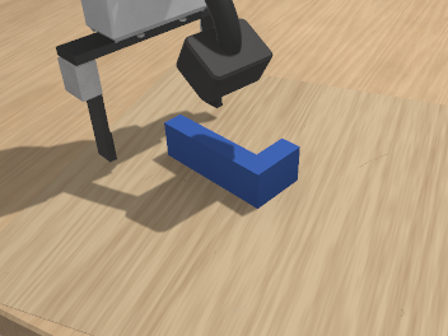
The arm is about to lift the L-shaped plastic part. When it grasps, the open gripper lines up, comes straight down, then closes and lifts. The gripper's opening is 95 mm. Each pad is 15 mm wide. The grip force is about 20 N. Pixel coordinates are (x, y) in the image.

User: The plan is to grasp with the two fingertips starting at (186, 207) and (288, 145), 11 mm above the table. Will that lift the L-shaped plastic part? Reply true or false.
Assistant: true
